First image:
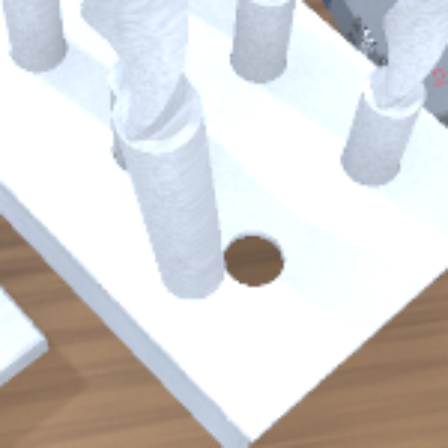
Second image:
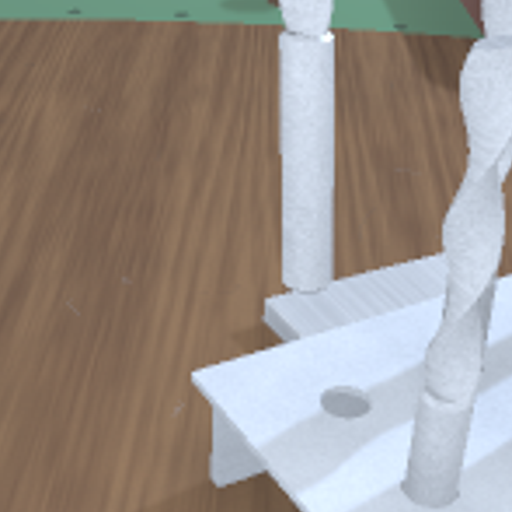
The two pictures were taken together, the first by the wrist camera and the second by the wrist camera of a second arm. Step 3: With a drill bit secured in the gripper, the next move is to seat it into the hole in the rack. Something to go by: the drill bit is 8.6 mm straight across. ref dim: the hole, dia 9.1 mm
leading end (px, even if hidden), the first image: [193, 271]
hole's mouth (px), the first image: [253, 258]
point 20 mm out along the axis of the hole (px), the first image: [265, 192]
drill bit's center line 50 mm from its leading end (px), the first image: [148, 73]
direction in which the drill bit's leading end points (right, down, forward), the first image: [0.09, 0.30, 0.95]
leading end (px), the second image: [307, 284]
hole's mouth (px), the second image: [345, 401]
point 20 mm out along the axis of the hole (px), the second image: [356, 302]
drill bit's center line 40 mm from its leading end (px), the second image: [306, 54]
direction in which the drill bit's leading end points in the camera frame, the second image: [0.07, 0.87, 0.49]
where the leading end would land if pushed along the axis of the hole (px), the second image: [301, 361]
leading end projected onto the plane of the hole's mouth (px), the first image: [189, 318]

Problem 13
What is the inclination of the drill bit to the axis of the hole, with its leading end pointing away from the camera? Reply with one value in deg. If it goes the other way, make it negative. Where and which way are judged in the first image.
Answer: 4.9

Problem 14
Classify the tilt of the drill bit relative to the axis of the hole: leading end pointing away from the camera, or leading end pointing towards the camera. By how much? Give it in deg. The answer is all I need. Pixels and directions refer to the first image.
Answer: away, 4.9 degrees

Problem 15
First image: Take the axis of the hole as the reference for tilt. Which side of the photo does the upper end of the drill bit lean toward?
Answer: The left.

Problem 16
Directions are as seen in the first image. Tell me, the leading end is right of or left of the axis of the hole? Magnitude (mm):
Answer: left, 8.1 mm

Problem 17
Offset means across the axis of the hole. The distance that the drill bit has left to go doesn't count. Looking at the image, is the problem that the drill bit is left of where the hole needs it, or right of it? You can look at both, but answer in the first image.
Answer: It's left of it.

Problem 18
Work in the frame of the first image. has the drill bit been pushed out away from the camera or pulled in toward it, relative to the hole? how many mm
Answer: pulled in toward the camera, 10.8 mm

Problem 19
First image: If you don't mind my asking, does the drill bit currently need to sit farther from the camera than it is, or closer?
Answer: farther

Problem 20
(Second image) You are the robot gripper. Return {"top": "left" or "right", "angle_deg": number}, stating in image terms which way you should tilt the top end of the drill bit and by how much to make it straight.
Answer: {"top": "right", "angle_deg": 3.4}

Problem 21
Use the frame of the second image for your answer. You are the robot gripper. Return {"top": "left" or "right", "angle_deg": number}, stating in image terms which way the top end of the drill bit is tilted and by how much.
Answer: {"top": "left", "angle_deg": 3.4}
